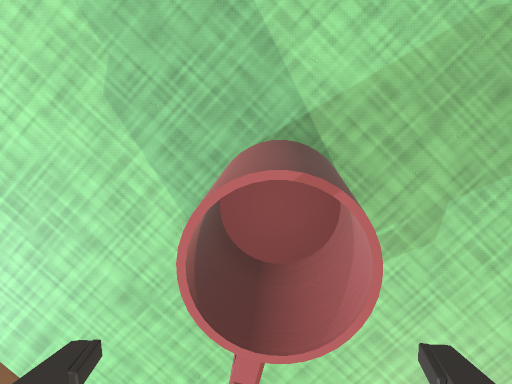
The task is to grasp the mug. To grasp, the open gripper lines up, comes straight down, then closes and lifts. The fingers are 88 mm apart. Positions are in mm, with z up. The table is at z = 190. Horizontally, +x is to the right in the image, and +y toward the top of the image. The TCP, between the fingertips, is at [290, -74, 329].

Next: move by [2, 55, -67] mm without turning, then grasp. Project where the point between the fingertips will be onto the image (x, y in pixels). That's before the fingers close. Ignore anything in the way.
[270, 131]

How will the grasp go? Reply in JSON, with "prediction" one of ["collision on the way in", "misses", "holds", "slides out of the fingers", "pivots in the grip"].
{"prediction": "misses"}
